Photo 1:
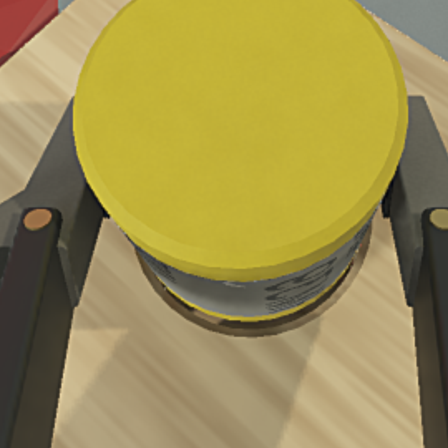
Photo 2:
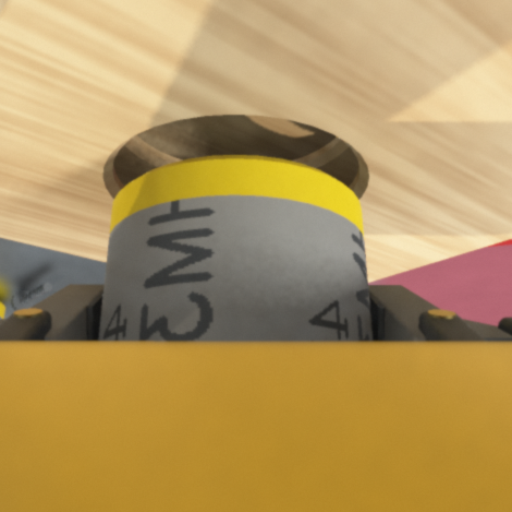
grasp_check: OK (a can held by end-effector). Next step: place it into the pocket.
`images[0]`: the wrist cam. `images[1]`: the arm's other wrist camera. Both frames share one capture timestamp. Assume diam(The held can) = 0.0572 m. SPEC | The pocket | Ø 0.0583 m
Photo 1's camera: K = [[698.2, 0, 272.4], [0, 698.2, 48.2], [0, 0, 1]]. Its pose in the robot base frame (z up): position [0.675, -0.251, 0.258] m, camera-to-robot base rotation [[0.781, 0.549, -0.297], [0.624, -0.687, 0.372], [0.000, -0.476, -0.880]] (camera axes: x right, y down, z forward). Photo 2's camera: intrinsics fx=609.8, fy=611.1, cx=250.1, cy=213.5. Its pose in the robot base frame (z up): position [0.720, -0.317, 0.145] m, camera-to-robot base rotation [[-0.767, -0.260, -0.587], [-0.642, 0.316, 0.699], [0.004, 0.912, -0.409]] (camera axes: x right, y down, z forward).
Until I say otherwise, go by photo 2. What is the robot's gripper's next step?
It's lined up and straight, so slide it straight in.
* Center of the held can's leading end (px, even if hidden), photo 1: (250,200)
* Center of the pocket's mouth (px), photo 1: (251,207)
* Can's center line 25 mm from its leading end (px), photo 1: (247,168)
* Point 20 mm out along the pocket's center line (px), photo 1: (249,183)
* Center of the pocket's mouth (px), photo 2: (236,187)
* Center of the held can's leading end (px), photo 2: (237,211)
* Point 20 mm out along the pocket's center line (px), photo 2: (236,267)
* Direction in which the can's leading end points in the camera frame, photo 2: [0.00, -0.91, 0.41]
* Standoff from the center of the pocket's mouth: 6.2 mm
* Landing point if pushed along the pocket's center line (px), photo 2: (237,187)
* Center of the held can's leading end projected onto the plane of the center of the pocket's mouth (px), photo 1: (251,207)
